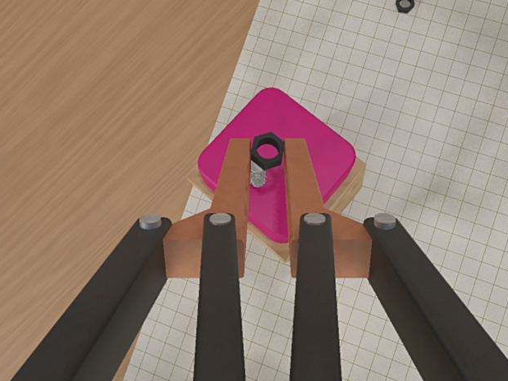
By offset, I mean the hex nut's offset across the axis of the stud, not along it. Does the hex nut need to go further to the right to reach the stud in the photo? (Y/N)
N
